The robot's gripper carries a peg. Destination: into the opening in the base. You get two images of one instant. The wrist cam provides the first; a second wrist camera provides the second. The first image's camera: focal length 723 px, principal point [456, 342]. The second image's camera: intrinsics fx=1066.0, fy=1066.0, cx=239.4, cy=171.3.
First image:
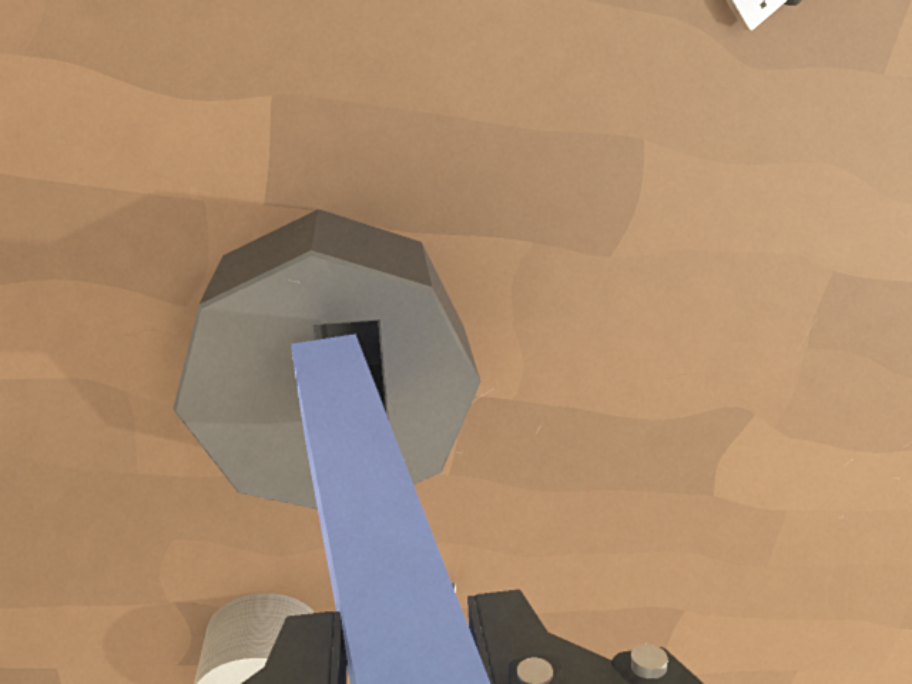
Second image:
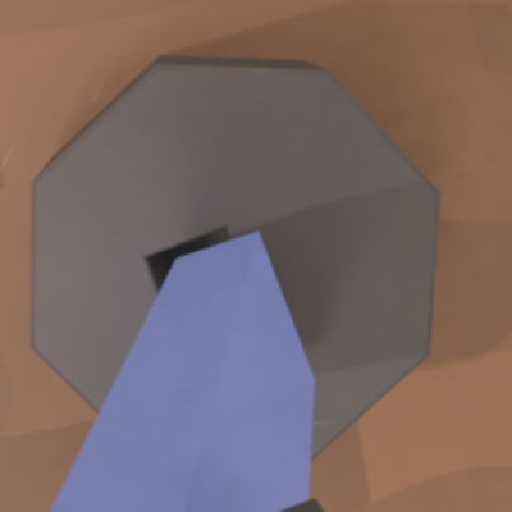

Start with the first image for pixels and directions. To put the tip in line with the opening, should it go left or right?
right
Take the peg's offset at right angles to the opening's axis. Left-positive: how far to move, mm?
-5 mm
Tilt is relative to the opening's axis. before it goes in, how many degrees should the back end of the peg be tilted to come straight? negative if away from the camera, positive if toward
-2°
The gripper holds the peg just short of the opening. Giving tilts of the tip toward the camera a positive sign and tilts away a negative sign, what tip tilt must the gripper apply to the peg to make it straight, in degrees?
+2°
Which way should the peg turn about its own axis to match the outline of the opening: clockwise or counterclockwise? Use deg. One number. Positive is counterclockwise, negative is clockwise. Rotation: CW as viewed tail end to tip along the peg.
0
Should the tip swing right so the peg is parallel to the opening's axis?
yes
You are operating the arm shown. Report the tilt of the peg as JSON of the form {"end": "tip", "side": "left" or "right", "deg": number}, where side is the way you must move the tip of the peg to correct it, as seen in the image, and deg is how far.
{"end": "tip", "side": "right", "deg": 9}
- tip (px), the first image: [330, 391]
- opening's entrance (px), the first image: [352, 374]
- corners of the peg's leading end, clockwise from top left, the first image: [290, 344], [355, 334], [365, 434], [306, 445]
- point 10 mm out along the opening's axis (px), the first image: [352, 393]
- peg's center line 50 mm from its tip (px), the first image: [363, 517]
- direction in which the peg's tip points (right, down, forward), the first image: [-0.28, -0.42, 0.86]
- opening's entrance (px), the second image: [214, 315]
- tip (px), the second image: [245, 319]
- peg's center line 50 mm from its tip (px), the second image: [214, 453]
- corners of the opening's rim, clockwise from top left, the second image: [145, 257], [226, 227], [281, 370], [202, 400]
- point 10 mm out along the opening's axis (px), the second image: [216, 331]
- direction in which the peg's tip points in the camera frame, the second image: [0.09, -0.22, 0.97]
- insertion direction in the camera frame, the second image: [-0.06, -0.15, 0.99]
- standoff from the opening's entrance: 8 mm
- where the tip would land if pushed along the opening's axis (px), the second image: [242, 306]
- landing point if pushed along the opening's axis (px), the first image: [331, 375]
